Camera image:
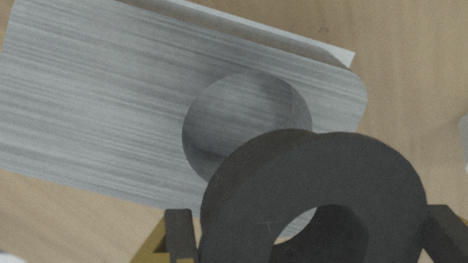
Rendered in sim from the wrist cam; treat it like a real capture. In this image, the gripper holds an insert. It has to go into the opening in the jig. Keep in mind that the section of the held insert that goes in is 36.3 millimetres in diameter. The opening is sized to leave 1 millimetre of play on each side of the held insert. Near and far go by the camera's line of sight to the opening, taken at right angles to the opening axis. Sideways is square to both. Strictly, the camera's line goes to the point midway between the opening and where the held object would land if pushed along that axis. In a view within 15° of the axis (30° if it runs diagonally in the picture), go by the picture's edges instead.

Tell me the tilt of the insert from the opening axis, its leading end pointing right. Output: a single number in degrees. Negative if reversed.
-12
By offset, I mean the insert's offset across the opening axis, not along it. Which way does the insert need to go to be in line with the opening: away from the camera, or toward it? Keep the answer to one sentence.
It needs to go away from the camera.
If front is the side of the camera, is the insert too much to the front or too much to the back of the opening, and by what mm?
Too much to the front, 1.2 mm.
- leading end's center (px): [276, 203]
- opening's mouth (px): [247, 134]
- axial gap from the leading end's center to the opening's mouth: 3.61 cm
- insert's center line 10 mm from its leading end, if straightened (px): [289, 232]
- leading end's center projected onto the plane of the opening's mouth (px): [245, 131]
